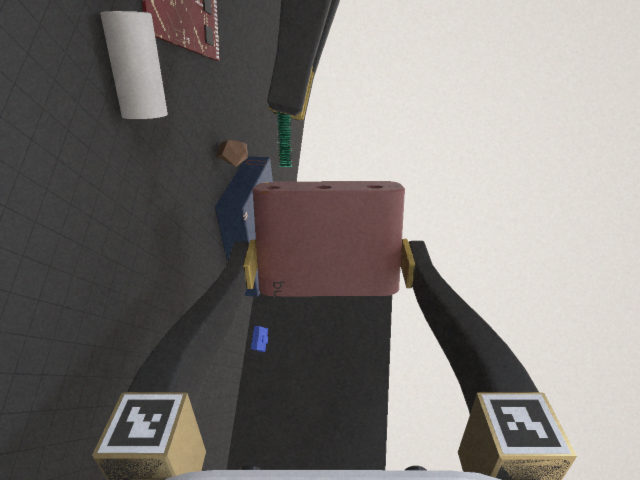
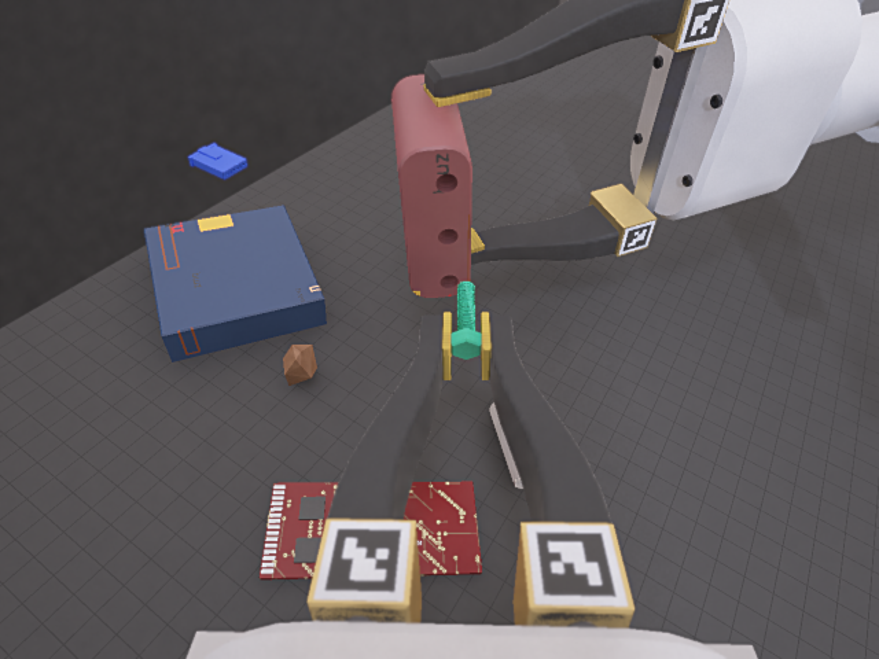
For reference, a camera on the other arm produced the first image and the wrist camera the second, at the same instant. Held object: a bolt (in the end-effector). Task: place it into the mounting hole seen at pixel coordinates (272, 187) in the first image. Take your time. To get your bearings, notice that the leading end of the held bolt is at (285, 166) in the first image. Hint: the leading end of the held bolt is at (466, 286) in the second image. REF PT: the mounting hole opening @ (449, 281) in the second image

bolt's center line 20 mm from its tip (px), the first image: (283, 114)
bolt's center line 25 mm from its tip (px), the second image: (466, 342)
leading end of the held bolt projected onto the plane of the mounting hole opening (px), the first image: (286, 189)
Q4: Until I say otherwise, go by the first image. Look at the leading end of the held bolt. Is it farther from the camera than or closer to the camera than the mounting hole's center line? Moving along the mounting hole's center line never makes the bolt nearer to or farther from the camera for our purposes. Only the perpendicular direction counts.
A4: closer
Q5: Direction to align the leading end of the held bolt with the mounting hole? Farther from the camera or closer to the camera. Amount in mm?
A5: farther, 6 mm
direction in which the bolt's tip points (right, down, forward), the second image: [0.03, -0.76, 0.65]
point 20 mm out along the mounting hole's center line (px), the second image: (455, 322)
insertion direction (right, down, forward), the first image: [0.01, 0.95, 0.32]
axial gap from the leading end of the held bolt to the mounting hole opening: 9 mm
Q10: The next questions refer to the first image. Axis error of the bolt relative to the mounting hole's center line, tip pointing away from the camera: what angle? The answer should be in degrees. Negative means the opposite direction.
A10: -7
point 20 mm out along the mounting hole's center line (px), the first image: (270, 138)
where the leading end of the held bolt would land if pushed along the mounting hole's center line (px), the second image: (462, 268)
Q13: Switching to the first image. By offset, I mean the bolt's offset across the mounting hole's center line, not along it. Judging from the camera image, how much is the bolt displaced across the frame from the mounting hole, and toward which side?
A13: 5 mm toward the right
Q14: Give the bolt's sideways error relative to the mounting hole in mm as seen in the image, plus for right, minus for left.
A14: +5 mm
